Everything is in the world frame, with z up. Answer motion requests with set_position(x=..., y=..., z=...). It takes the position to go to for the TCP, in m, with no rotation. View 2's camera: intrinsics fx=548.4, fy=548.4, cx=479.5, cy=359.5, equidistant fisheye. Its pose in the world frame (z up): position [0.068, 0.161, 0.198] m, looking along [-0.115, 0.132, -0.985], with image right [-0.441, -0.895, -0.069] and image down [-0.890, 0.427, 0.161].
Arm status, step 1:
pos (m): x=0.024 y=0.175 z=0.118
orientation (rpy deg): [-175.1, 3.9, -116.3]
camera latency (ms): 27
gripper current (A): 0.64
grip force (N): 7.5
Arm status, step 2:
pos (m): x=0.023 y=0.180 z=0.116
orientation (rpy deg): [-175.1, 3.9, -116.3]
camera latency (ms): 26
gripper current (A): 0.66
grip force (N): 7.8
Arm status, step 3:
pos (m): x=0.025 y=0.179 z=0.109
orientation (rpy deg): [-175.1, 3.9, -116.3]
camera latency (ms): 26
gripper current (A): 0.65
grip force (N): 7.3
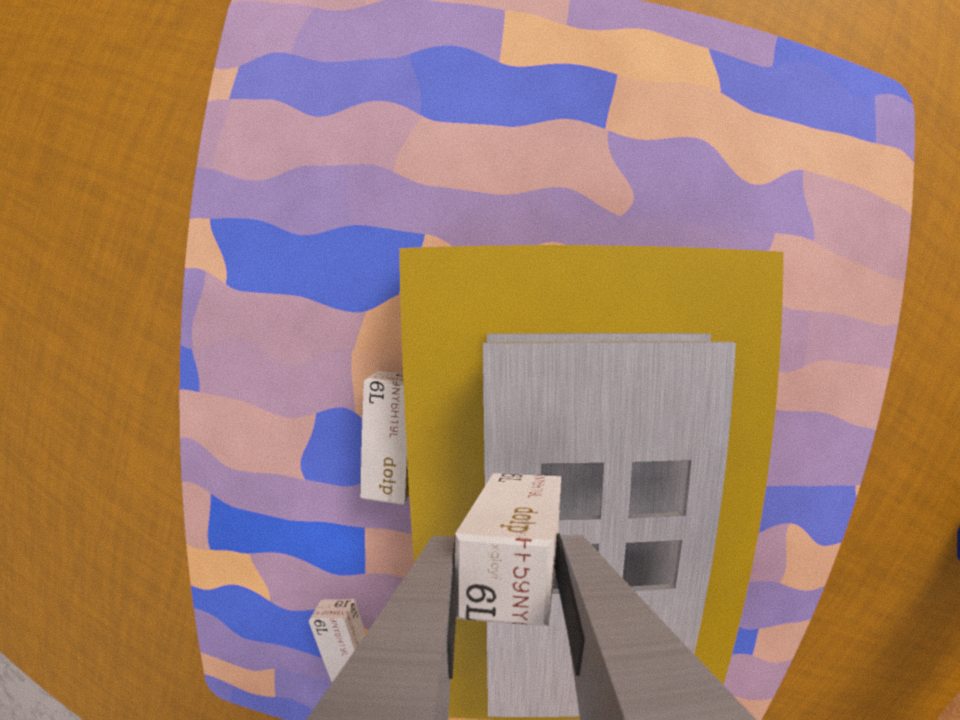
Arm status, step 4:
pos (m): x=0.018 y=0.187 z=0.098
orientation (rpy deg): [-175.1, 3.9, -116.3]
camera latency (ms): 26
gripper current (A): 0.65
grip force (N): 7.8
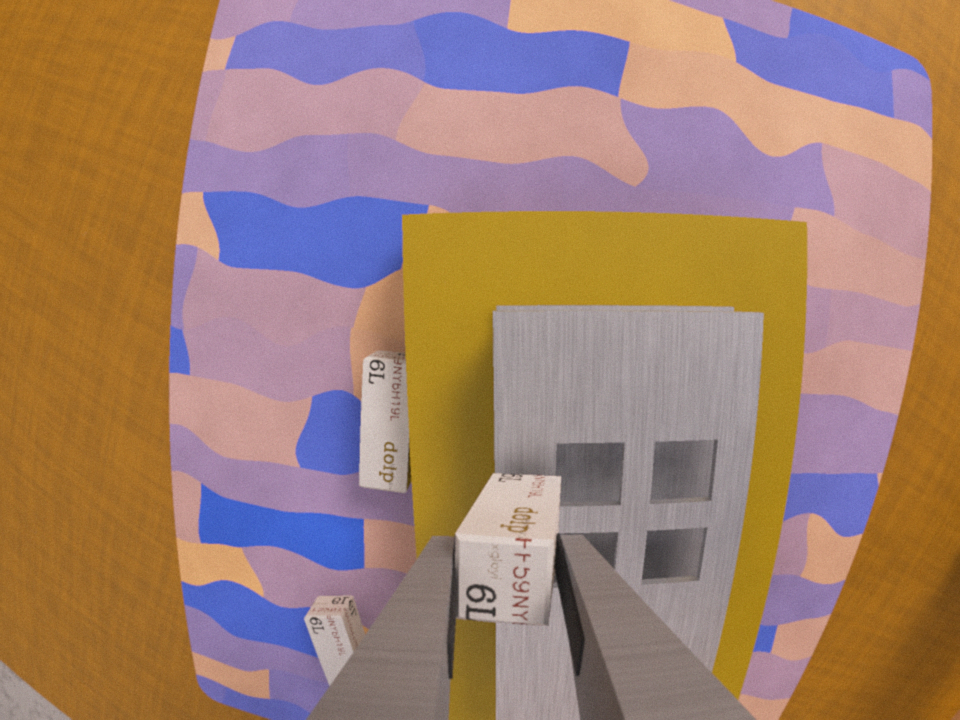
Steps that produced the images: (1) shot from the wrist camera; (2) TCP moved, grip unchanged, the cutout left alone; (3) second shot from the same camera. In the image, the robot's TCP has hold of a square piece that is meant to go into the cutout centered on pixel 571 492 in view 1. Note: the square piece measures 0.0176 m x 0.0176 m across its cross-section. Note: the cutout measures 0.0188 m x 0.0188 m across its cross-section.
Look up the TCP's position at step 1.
x=0.024 y=0.175 z=0.118
